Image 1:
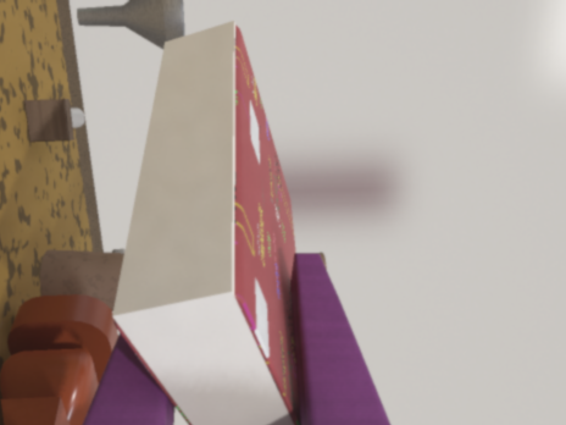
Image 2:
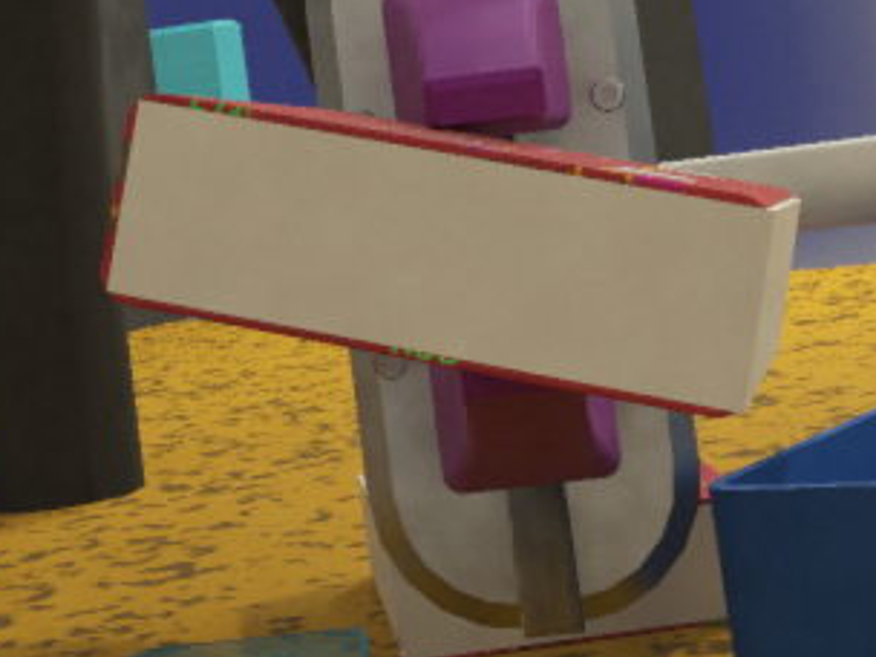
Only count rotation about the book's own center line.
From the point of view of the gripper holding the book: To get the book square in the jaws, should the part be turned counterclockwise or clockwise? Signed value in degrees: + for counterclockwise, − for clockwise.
-17

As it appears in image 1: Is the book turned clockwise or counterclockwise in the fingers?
Counterclockwise

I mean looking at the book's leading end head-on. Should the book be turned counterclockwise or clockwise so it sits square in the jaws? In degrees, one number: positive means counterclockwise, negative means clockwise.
+17

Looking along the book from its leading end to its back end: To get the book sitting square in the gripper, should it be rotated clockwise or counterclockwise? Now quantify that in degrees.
Counterclockwise, 17°
